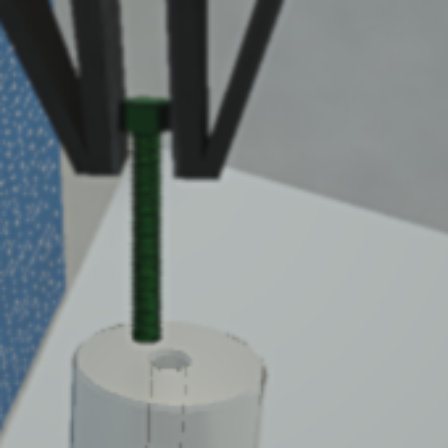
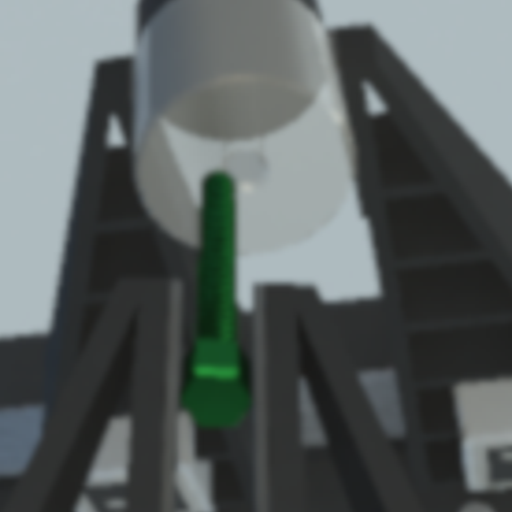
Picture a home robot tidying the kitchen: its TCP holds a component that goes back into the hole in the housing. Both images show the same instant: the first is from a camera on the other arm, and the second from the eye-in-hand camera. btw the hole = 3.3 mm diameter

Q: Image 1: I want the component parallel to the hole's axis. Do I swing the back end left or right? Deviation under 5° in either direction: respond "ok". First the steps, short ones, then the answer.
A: Leading end at (146, 338)
20 mm back along its center line: (146, 126)
If it were straight, that would be at (158, 129)
The difference has a component of 12.7 px left
At about 11.26 px/mm, that's 12.7 / 11.26 = 1.1 mm
Its back end leans asin(1.1 / 20) = 3° that way, so its leading end points right
Answer: ok
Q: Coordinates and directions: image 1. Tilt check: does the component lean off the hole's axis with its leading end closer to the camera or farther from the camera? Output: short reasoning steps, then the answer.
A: Leading end at (146, 338)
20 mm back along its center line: (146, 126)
If it were straight, that would be at (158, 129)
The difference has a component of 2.7 px farther from the camera
At about 2.35 px/mm, that's 2.7 / 2.35 = 1.1 mm
Its back end leans asin(1.1 / 20) = 3° that way, so its leading end points closer to the camera
Answer: Closer
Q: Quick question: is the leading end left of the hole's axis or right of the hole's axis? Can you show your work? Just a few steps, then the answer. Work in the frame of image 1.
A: Leading end at (146, 338), hole at (169, 359)
Gap along the axis ≈ 1.7 mm
Pushed straight in, it lands at (145, 355)
Its miss has a component of 24.4 px left
Scale that way ≈ 10.71 px/mm
Offset = 24.4 / 10.71 = 2.3 mm
Answer: Left
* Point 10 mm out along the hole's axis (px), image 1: (176, 257)
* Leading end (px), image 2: (218, 184)
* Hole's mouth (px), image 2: (245, 170)
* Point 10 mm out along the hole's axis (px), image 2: (255, 258)
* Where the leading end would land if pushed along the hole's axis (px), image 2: (217, 170)
